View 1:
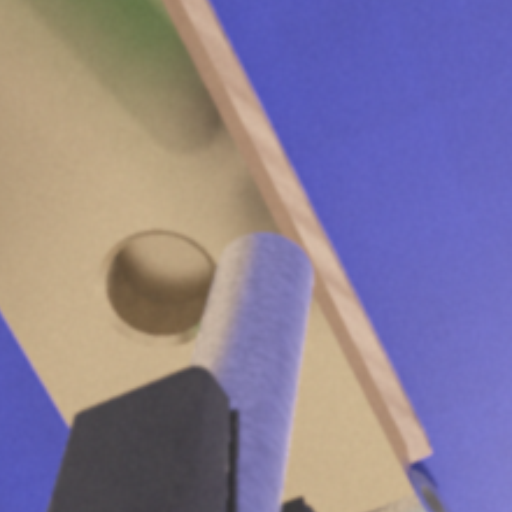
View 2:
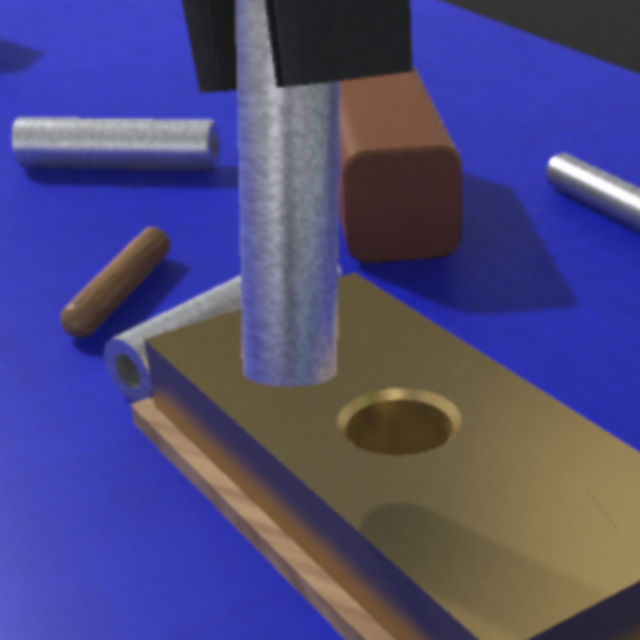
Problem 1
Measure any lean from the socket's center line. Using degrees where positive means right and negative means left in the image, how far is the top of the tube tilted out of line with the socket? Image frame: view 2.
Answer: 4°
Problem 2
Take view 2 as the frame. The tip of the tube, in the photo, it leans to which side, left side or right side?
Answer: left
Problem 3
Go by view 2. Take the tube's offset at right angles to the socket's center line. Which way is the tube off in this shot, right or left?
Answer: It's off to the left.
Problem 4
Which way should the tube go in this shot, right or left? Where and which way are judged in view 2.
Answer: It should go right.
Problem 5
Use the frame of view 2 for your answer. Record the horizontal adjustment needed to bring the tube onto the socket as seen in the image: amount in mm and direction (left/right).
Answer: 16 mm right
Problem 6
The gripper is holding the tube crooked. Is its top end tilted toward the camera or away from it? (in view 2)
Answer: away
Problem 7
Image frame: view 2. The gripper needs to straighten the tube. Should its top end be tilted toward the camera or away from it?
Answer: toward
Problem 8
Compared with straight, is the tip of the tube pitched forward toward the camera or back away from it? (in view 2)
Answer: The tip is pitched forward toward the camera.
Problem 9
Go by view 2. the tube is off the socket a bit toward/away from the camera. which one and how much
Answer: toward, 12 mm
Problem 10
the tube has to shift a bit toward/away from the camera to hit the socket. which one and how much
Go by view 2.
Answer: away, 12 mm
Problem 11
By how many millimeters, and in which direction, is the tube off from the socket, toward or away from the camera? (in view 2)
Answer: 12 mm toward the camera
